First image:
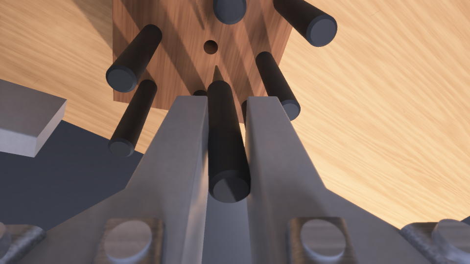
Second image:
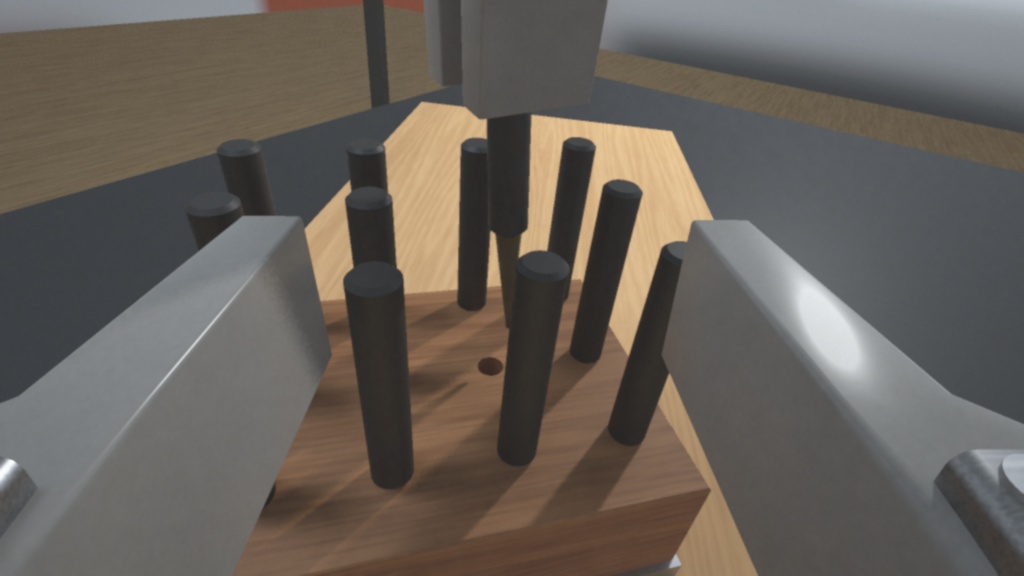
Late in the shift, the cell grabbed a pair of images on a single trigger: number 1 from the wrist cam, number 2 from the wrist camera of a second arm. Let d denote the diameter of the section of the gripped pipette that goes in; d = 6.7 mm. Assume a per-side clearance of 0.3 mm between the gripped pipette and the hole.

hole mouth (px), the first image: (210, 47)
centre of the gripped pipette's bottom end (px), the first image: (216, 66)
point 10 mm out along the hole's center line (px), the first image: (210, 53)
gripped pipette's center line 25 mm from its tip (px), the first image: (218, 85)
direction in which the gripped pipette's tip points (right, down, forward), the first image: [-0.10, -0.52, 0.85]
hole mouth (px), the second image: (490, 366)
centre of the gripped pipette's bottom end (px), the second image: (508, 326)
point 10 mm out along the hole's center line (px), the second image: (492, 340)
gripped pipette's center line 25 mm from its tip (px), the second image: (508, 251)
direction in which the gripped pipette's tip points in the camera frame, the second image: [-0.01, 0.80, 0.60]
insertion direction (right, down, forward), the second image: [-0.08, 0.81, 0.59]
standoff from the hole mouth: 10.7 mm
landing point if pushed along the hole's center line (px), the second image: (505, 354)
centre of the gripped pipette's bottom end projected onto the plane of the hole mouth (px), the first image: (216, 58)

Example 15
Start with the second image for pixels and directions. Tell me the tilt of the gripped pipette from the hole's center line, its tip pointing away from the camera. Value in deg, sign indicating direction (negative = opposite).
1

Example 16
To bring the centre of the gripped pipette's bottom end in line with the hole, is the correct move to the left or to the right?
left

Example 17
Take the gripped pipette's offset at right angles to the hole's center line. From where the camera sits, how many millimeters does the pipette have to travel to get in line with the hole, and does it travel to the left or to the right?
3.9 mm, to the left

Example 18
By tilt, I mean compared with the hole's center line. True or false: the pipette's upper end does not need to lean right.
false

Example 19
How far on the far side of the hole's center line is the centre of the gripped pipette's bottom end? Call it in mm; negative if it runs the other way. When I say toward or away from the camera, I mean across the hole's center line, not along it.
5.3

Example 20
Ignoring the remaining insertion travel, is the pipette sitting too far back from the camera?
Yes.

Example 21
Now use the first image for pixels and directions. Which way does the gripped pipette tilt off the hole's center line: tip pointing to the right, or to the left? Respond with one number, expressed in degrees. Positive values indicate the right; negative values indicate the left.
-1

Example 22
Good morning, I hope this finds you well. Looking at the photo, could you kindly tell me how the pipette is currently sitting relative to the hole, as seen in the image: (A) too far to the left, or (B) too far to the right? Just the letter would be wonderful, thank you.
B

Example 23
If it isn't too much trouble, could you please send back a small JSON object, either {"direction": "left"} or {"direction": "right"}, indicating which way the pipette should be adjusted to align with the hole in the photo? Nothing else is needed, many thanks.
{"direction": "left"}
